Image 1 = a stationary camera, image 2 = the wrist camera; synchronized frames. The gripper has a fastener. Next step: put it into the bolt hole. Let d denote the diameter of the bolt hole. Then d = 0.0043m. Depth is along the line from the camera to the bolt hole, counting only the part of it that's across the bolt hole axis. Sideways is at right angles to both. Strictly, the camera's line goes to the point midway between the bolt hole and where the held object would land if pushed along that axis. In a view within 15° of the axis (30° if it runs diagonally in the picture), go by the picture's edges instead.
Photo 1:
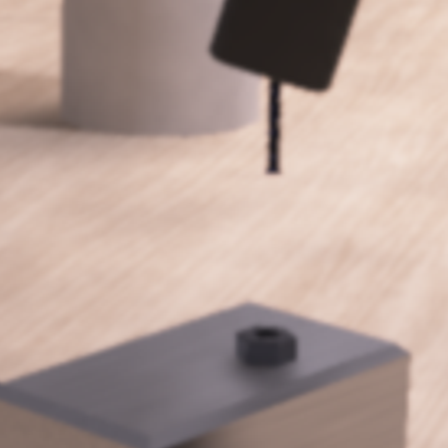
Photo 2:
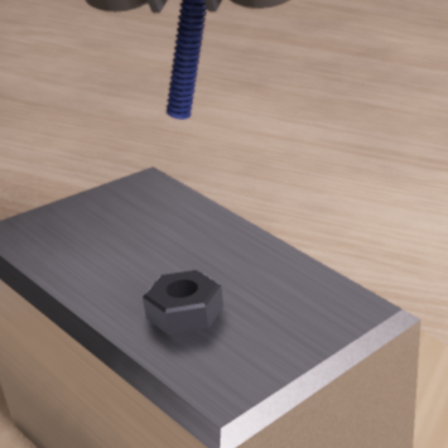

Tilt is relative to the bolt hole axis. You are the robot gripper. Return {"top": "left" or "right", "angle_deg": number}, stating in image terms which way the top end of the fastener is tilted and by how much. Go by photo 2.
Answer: {"top": "right", "angle_deg": 13}
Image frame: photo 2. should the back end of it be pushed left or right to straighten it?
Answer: left
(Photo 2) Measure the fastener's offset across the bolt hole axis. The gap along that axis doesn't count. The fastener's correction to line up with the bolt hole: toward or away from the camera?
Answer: Away
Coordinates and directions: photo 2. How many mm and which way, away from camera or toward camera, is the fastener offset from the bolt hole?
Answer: 1.0 mm toward the camera.
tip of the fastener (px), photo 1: [273, 174]
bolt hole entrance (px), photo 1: [266, 333]
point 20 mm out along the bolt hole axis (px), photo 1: [271, 216]
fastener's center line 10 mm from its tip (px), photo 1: [274, 112]
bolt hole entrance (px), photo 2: [182, 288]
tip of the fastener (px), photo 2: [178, 114]
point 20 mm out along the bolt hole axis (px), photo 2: [163, 159]
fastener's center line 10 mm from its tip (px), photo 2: [189, 36]
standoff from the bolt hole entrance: 26.3 mm
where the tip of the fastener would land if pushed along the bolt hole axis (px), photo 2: [201, 290]
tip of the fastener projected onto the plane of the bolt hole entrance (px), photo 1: [267, 328]
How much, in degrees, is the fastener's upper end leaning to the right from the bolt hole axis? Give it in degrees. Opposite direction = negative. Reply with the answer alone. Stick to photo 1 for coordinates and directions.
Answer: -1
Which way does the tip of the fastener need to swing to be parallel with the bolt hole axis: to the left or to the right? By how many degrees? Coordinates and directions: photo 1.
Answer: left, 1 degree
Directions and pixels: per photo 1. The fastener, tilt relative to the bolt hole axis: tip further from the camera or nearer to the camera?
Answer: nearer
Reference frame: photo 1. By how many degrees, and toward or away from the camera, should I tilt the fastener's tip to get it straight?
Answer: 14 degrees, away from the camera.
